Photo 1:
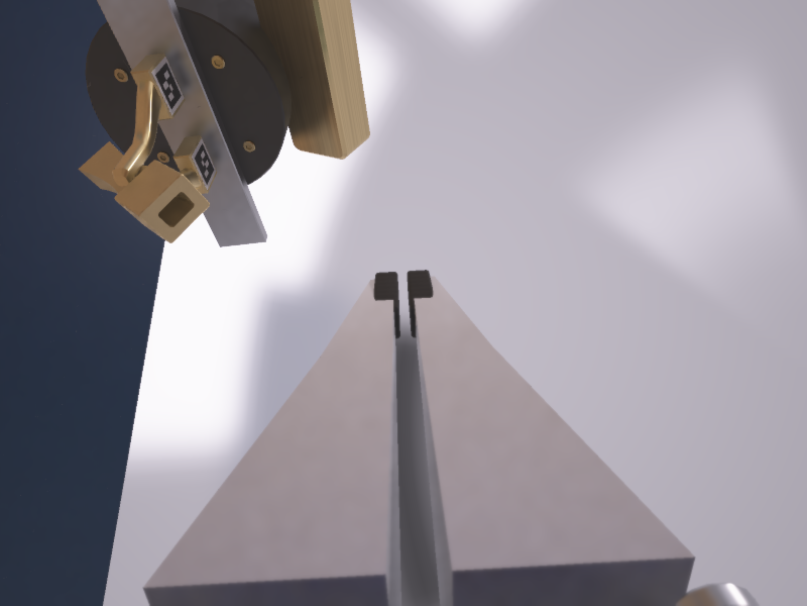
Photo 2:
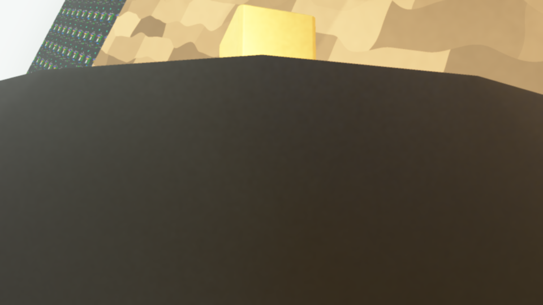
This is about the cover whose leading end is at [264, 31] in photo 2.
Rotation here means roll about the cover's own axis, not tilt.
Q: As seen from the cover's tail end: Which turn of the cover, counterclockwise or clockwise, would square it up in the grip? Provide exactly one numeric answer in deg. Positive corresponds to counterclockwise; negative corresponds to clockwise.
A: 16
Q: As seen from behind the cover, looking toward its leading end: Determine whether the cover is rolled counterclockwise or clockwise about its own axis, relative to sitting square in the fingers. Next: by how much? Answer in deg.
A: clockwise, 16°
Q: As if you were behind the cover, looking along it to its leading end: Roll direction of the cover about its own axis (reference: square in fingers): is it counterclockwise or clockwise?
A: clockwise
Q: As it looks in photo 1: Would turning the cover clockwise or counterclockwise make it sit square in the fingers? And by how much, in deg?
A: clockwise, 16°
